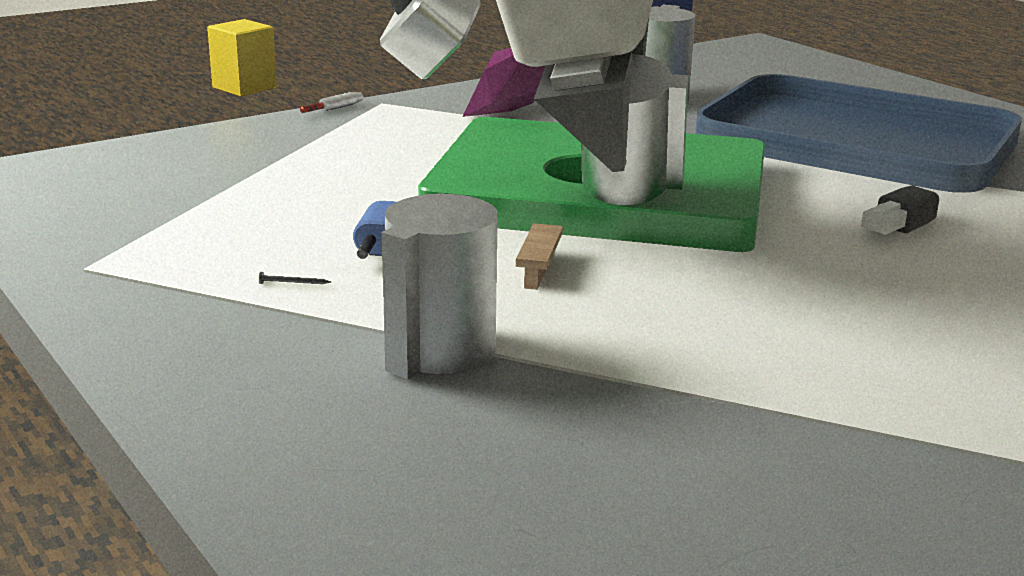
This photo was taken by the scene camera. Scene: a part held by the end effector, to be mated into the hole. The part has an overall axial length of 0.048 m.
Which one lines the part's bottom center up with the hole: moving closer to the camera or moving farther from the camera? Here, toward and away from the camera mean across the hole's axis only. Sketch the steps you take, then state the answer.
Bottom at (625, 178), hole at (588, 168)
Gap along the axis ≈ 5.4 mm
Pushed straight in, it lands at (624, 191)
Its miss has a component of 20.6 px closer to the camera
Scale that way ≈ 0.8 px/mm
Offset = 20.6 / 0.8 = 25.8 mm
Answer: Farther

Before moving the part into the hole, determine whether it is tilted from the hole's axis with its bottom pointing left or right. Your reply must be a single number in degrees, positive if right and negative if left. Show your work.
Bottom at (625, 178)
10 mm back along its center line: (625, 158)
If it were straight, that would be at (626, 155)
The difference has a component of 1.2 px left
At about 2.47 px/mm, that's 1.2 / 2.47 = 0.5 mm
Its back end leans asin(0.5 / 10) = 3° that way, so its bottom points right
Answer: +3

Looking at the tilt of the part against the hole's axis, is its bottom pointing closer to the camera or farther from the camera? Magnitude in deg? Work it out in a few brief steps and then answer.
If it were straight, the part would be seen about 70° from end-on
It's seen about 53° from end-on
Its back end leans 70 - 53 = 17° closer to the camera, so its bottom points farther from the camera
Answer: 17 degrees farther
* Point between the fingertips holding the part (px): (627, 136)
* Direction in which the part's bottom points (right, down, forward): [0.06, 0.75, 0.66]
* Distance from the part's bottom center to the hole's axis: 30.3 mm
